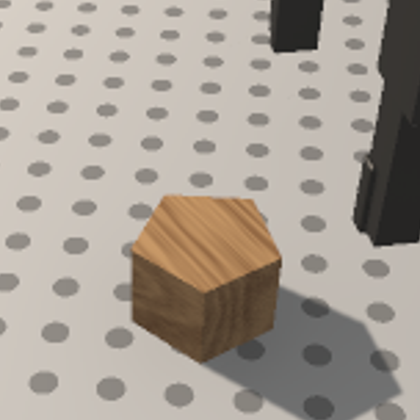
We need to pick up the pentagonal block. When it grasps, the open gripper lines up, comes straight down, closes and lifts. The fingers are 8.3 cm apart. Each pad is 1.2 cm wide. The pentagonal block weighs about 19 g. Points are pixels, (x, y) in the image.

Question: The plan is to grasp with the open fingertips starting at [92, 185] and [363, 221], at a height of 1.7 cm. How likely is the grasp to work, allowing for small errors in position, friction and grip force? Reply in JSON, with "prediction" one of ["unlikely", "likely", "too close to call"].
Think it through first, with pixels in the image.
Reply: Way in: clear.
Between the pads: nothing. They close 0.5 cm to the side of it.
Answer: {"prediction": "unlikely"}
